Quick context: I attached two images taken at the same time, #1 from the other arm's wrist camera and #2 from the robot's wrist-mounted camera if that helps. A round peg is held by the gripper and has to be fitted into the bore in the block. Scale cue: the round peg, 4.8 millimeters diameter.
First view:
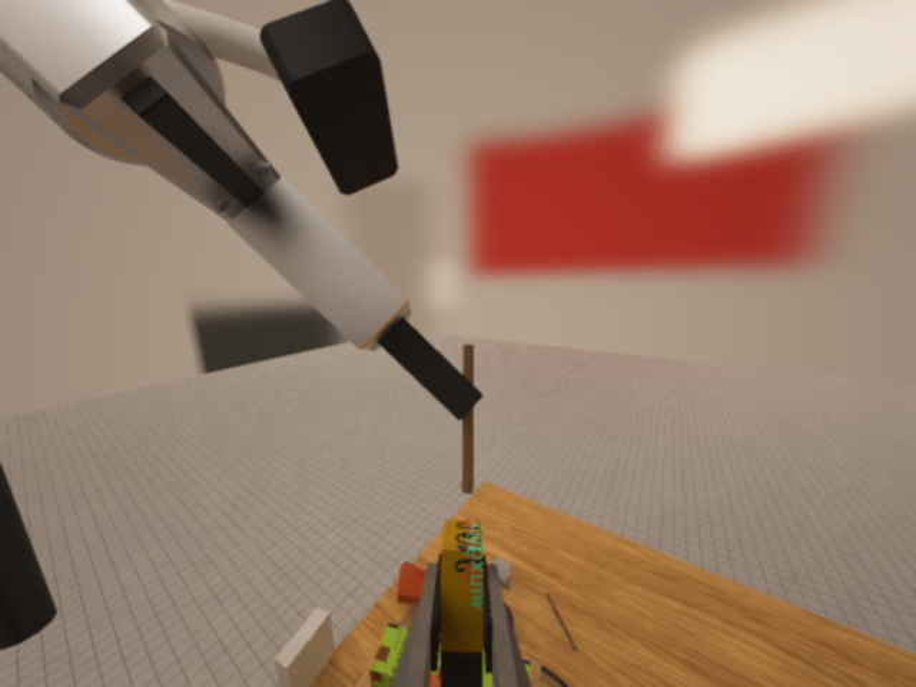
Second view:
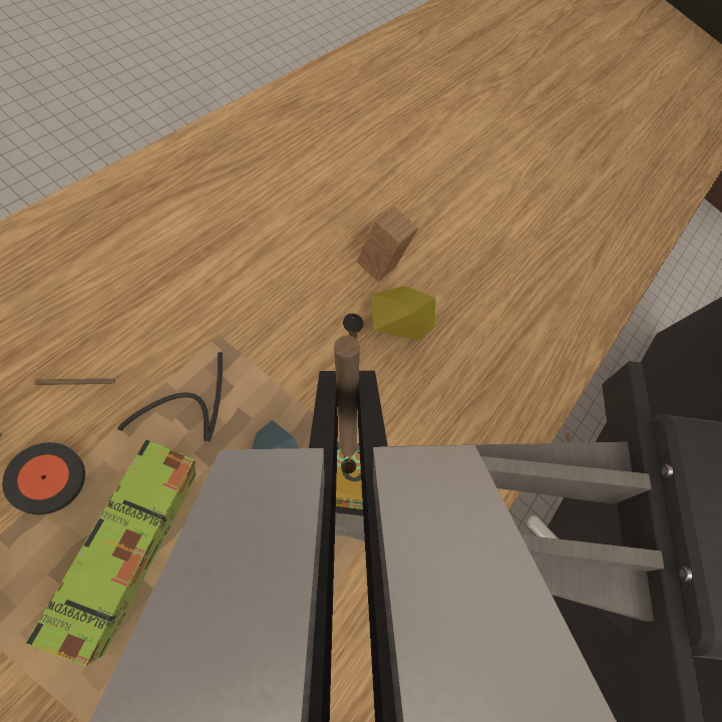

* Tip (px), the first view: (467, 491)
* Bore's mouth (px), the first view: (467, 535)
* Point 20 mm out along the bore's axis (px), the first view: (467, 485)
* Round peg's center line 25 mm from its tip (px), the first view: (467, 430)
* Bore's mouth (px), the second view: (348, 466)
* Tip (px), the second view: (348, 448)
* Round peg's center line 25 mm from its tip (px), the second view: (347, 417)
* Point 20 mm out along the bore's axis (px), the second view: (348, 446)
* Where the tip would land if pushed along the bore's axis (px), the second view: (348, 466)
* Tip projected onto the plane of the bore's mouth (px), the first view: (467, 535)

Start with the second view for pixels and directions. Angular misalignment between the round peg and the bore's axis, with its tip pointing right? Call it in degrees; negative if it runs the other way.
0

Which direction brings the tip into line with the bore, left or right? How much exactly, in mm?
0 mm

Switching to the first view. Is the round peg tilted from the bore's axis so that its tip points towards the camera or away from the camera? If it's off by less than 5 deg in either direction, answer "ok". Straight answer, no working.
ok

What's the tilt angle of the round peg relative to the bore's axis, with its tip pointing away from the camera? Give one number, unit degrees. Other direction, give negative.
0
